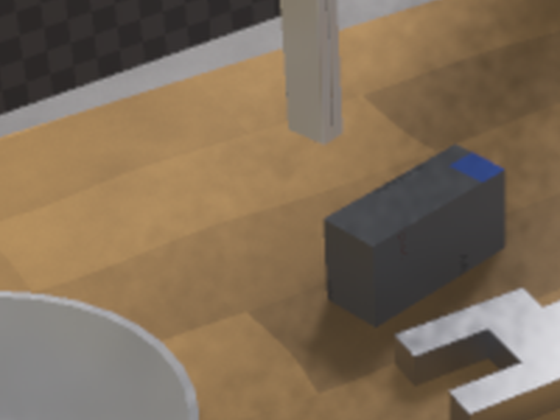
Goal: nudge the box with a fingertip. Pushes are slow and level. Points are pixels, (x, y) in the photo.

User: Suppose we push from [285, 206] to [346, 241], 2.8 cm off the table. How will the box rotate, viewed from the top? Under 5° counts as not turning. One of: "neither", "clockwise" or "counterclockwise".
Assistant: counterclockwise
